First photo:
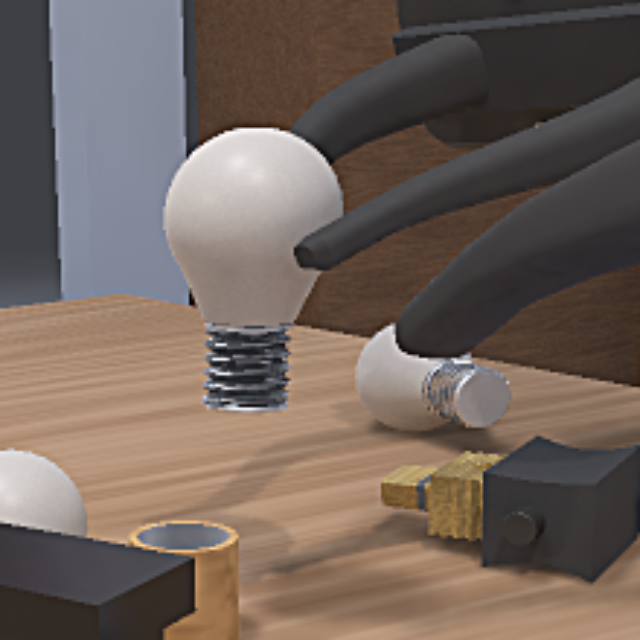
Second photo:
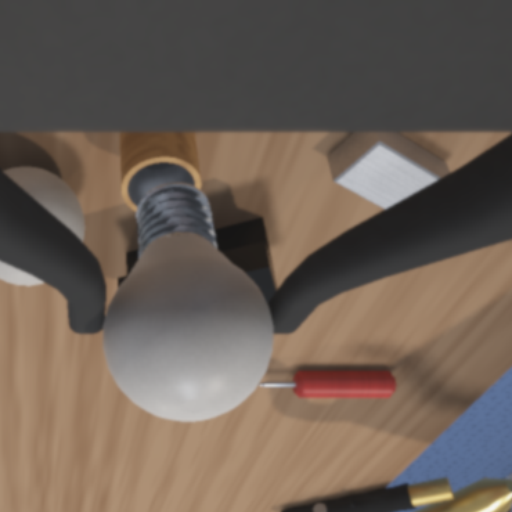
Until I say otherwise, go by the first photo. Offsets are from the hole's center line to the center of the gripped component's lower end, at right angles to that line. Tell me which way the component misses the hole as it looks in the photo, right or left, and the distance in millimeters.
Right, 12.3 millimeters
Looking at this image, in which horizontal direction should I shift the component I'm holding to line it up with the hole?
To the left.
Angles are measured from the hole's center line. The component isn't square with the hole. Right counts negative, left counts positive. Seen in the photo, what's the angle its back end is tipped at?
-3°
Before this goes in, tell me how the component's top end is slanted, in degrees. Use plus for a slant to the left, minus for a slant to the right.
-3°
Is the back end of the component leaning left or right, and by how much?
Right, 3°
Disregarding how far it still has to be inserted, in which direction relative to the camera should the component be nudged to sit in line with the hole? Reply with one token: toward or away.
toward
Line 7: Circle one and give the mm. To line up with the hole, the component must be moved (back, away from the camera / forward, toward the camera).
Forward, toward the camera, 9.5 mm
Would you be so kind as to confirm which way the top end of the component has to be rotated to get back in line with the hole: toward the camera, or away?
Toward
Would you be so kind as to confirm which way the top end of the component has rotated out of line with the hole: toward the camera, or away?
Away
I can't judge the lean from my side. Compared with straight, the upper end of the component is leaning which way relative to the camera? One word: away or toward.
away
